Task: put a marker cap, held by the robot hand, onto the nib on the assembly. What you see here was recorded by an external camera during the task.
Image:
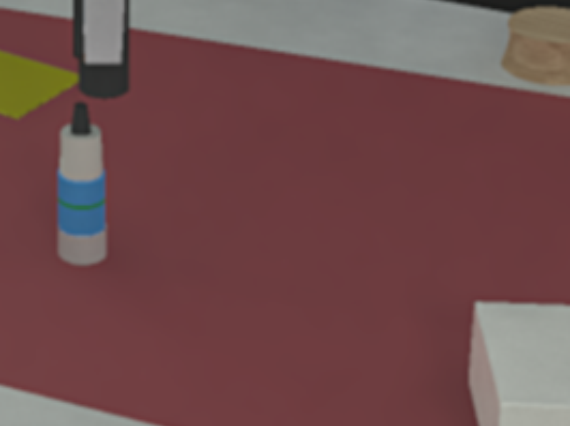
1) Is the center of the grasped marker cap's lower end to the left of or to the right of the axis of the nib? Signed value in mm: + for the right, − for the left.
7.4
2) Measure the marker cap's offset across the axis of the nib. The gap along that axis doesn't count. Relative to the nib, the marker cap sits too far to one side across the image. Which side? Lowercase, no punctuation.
right
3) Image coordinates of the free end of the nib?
[80, 104]
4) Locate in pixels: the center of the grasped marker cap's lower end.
[103, 88]
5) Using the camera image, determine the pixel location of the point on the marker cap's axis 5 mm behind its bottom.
[103, 74]
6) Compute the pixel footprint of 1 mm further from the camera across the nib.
1.4
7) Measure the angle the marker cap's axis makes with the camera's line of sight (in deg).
64°
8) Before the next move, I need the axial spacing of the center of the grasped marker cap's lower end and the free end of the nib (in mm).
4.6 mm
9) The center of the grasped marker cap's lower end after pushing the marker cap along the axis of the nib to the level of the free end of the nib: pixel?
[104, 101]
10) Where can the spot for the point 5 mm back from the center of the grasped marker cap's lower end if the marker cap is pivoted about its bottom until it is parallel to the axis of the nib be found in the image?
[103, 74]
